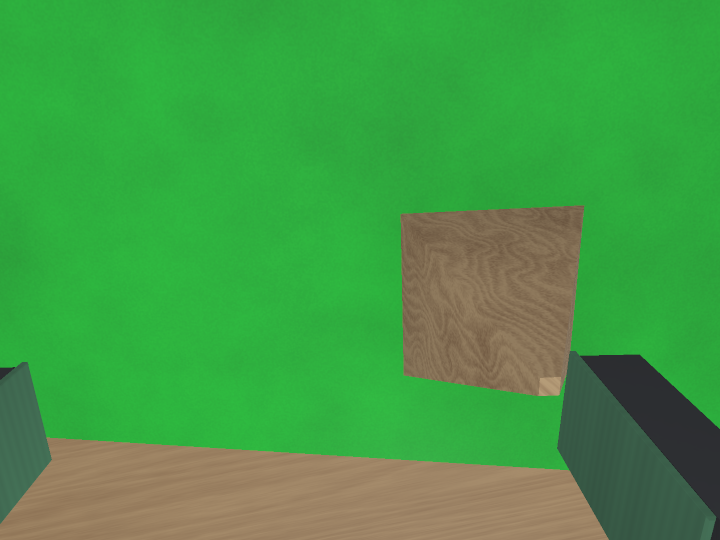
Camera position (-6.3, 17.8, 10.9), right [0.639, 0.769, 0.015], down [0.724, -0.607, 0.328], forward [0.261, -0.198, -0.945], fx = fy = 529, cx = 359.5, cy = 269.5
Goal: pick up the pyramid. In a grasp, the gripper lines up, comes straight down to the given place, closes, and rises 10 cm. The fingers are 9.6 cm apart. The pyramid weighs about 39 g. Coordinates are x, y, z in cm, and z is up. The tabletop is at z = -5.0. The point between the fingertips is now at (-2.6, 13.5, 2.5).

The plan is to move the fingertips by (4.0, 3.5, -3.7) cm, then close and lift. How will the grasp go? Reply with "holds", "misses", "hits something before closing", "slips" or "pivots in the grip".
holds
